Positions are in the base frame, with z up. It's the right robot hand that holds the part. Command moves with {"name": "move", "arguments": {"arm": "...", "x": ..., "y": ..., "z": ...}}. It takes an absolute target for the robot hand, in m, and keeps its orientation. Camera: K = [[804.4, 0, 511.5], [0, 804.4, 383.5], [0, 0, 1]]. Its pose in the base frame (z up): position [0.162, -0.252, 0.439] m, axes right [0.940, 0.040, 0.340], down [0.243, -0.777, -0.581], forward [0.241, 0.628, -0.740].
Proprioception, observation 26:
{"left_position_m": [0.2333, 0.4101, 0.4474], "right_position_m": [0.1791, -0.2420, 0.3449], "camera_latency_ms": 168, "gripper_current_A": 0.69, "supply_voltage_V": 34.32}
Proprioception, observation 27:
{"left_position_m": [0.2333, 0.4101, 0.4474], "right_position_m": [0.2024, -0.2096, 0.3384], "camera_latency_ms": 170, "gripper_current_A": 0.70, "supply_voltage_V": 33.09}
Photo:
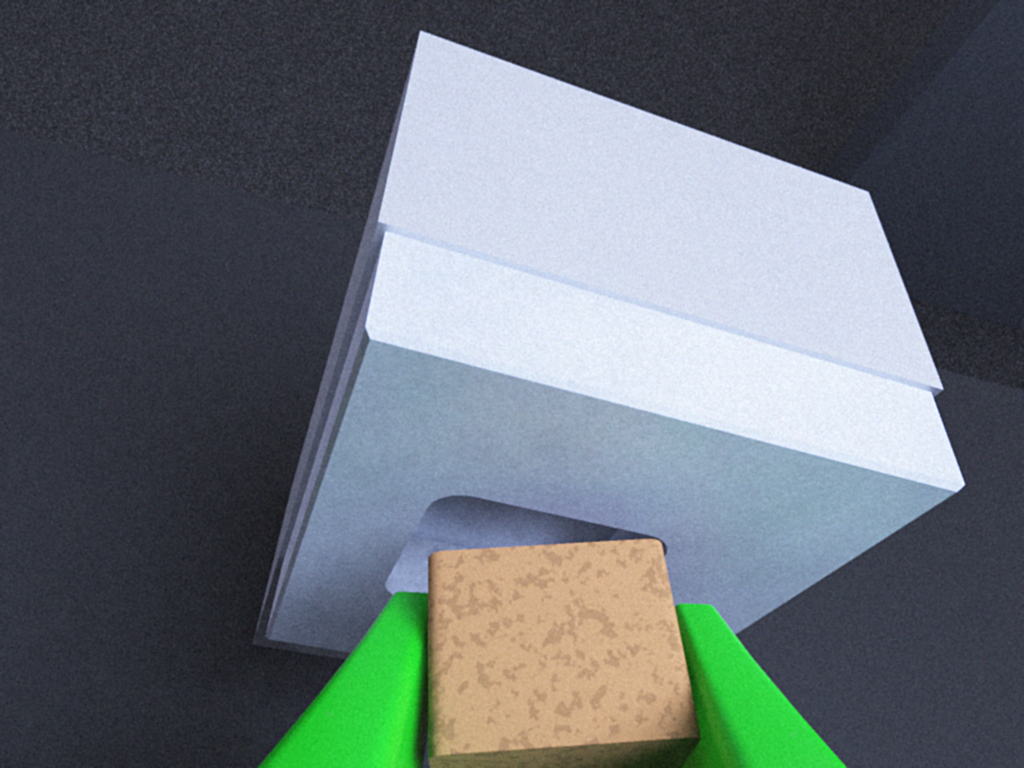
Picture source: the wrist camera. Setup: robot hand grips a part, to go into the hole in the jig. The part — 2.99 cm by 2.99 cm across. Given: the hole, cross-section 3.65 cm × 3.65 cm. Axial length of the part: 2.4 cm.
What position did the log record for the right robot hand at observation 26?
[0.1791, -0.2420, 0.3449]
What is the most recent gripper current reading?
0.70 A
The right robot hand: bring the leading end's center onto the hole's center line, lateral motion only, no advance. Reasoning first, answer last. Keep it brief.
Now at [0.2024, -0.2096, 0.3384]
Move by [0.0001, 0.0000, -0.0104]
x: 0.2024 + 0.0001 = 0.2025
y: -0.2096 + 0.0000 = -0.2096
z: 0.3384 - 0.0104 = 0.3280
Answer: {"name": "move", "arguments": {"arm": "right", "x": 0.2025, "y": -0.2096, "z": 0.3280}}
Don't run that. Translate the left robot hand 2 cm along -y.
{"name": "move", "arguments": {"arm": "left", "x": 0.2333, "y": 0.3901, "z": 0.4474}}
